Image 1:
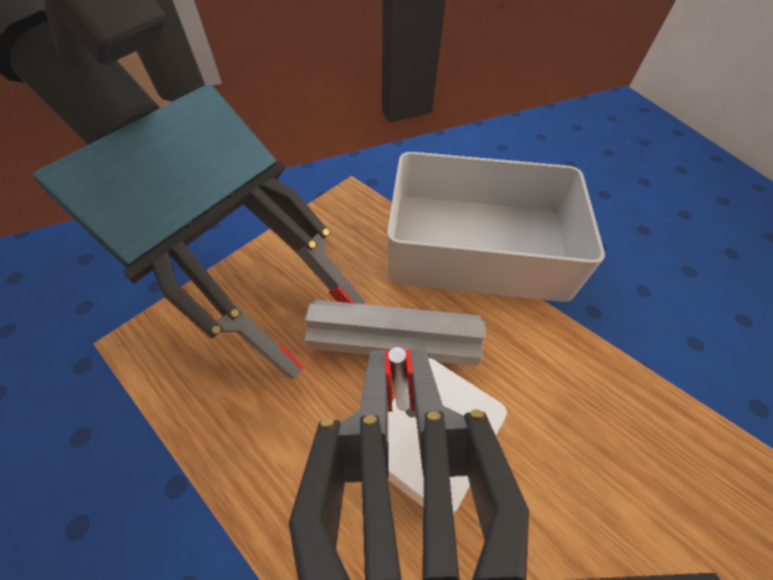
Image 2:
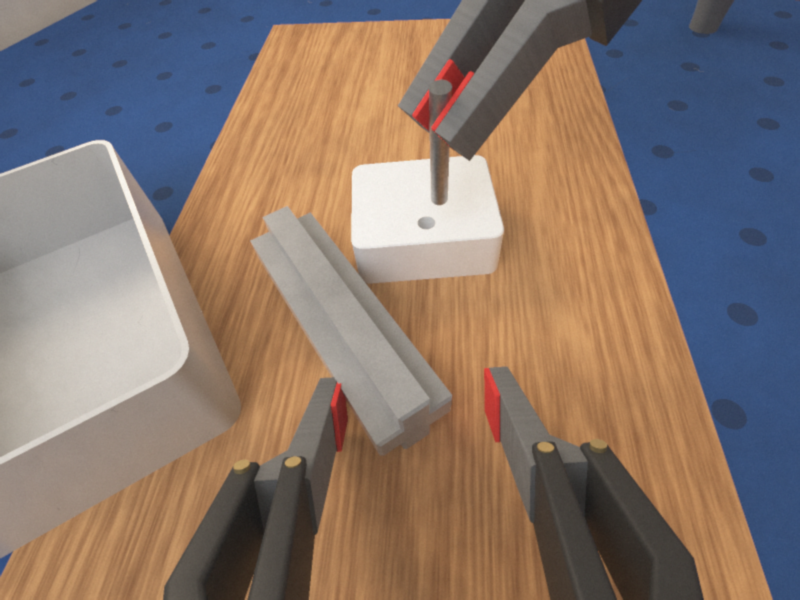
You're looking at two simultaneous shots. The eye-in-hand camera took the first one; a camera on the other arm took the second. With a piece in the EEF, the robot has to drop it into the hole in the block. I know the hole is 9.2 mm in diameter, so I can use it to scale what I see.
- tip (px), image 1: (402, 404)
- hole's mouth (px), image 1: (411, 410)
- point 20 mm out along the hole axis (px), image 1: (414, 400)
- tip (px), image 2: (439, 198)
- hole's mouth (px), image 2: (426, 222)
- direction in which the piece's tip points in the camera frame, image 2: [0.07, 0.46, 0.88]
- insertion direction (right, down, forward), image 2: [0.06, 0.58, 0.82]
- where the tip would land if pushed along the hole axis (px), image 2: (439, 227)
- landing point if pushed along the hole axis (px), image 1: (401, 414)
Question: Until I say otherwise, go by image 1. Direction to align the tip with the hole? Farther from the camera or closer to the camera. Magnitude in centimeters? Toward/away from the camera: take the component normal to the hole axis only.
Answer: farther, 0.4 cm
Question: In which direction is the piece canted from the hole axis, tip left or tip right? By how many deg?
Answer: right, 7°
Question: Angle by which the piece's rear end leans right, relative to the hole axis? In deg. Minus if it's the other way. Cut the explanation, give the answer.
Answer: -7
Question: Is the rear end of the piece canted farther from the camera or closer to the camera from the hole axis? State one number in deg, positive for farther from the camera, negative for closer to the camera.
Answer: +4
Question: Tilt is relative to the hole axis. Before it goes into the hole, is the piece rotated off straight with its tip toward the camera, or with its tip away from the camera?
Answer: It's rotated with its tip toward the camera.
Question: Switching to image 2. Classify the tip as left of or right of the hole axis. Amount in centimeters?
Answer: right, 0.6 cm
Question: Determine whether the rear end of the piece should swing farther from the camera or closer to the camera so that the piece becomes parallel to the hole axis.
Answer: farther
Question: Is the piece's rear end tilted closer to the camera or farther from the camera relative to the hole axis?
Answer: closer
